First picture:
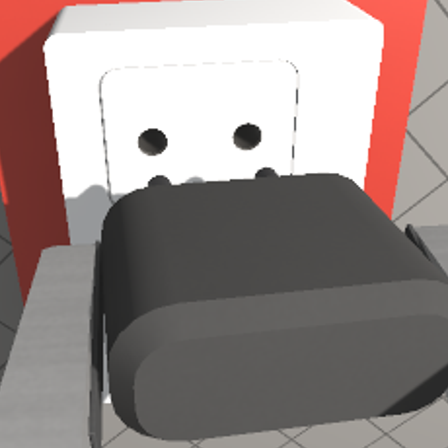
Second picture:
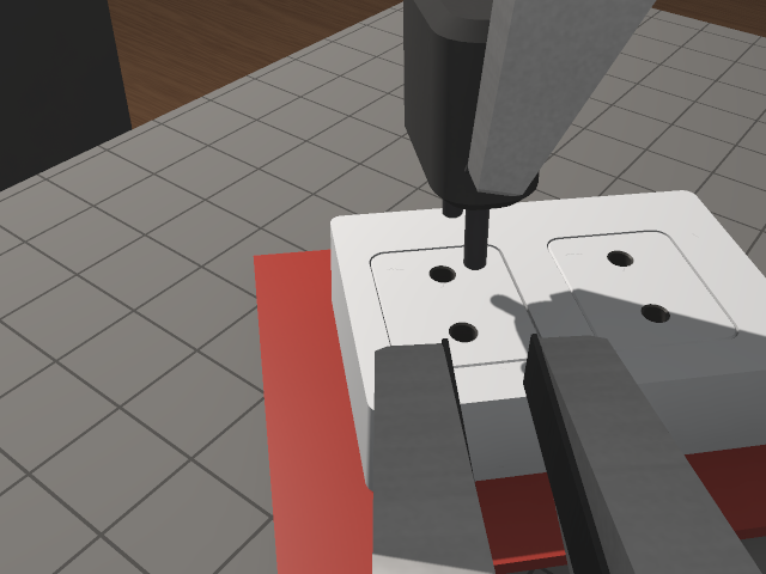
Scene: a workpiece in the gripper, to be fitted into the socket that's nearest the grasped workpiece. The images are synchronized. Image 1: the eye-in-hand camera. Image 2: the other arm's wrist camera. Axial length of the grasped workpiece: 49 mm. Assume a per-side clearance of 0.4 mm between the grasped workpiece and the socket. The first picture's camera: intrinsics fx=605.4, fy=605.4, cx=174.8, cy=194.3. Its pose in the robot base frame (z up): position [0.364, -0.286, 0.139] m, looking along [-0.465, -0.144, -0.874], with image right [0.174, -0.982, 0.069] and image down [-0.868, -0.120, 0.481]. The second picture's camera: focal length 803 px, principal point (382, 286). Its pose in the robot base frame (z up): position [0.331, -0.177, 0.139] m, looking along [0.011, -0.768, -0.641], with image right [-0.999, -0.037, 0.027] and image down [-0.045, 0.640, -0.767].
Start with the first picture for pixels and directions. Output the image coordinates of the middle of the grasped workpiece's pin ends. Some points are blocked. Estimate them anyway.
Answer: (212, 181)

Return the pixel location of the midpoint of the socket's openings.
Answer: (200, 139)

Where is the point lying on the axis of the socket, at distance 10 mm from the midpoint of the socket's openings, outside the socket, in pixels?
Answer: (205, 161)

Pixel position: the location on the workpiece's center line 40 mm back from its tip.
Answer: (275, 322)

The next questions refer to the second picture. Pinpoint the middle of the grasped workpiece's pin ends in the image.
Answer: (463, 238)

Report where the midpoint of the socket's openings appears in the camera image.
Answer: (452, 301)

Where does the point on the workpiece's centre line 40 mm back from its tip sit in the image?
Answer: (470, 41)

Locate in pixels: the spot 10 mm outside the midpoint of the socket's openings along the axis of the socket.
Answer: (456, 265)

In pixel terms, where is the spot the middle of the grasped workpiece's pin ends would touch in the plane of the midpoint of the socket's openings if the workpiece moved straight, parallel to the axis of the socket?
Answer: (456, 300)

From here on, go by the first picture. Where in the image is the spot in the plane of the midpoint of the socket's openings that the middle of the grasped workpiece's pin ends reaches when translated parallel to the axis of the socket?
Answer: (202, 143)

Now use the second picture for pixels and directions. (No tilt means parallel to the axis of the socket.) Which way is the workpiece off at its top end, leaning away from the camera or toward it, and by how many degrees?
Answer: Away from the camera, 3°

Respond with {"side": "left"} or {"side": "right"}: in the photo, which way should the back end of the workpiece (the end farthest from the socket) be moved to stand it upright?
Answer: {"side": "right"}

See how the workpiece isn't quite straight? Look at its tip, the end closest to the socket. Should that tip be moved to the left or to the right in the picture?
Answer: Left

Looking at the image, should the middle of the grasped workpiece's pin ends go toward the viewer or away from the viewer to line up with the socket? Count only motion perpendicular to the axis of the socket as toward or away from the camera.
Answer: toward

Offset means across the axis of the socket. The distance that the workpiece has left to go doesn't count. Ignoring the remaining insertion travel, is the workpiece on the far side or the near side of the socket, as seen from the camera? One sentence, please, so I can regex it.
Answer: It is on the far side.

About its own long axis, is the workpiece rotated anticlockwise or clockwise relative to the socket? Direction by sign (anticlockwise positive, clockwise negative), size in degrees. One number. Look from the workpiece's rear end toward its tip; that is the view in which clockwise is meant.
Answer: -1
